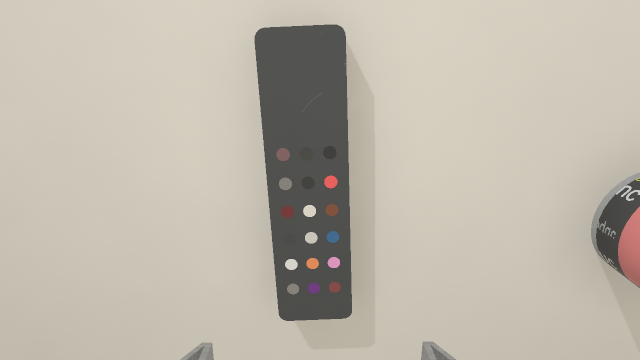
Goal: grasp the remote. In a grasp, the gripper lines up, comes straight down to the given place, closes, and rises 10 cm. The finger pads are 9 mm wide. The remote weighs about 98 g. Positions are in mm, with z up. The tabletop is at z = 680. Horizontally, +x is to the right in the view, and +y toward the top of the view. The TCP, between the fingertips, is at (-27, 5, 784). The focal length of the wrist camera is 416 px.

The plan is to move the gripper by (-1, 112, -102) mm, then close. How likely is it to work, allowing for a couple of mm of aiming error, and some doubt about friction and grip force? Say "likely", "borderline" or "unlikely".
borderline

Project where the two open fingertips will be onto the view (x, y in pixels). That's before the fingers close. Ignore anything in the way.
(241, 26) and (389, 26)

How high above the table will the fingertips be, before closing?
2 mm

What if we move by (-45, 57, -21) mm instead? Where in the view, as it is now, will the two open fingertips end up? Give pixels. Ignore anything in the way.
(87, 183) and (294, 182)
